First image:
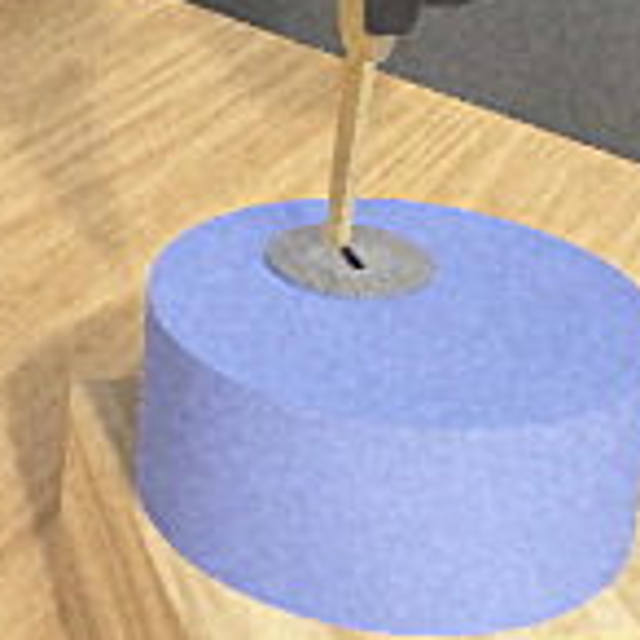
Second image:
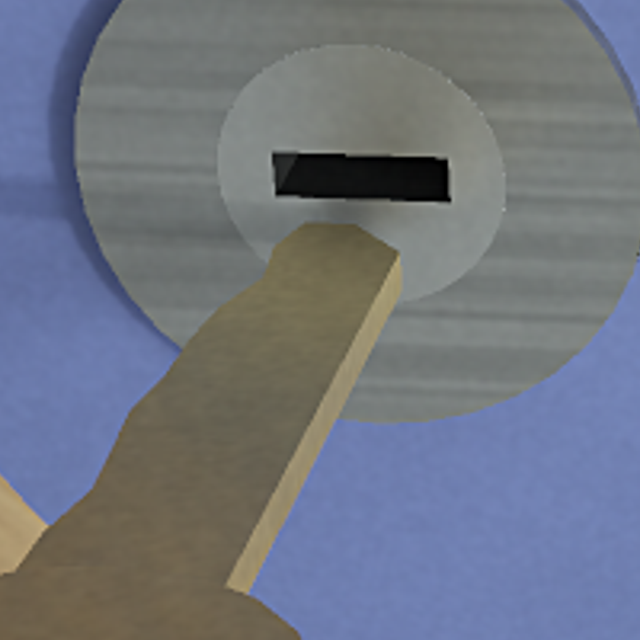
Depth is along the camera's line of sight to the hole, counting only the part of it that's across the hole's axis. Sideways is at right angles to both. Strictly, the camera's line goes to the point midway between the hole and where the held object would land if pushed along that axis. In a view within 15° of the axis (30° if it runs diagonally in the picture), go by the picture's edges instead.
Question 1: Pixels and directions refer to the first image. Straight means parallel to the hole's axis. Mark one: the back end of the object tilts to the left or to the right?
right
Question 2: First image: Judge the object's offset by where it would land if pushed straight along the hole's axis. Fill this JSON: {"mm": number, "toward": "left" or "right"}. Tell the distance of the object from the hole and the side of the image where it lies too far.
{"mm": 3, "toward": "left"}
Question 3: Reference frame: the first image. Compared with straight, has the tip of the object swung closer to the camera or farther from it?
closer
